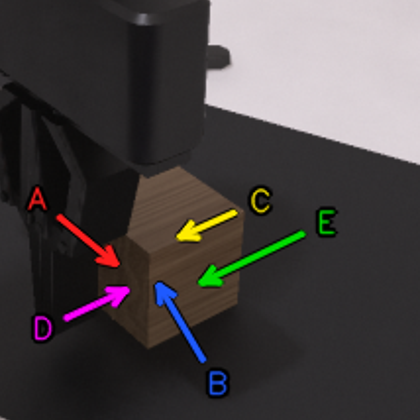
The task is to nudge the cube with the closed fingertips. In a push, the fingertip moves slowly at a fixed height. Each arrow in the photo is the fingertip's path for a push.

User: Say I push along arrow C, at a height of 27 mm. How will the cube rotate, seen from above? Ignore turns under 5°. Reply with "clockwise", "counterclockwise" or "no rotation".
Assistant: no rotation
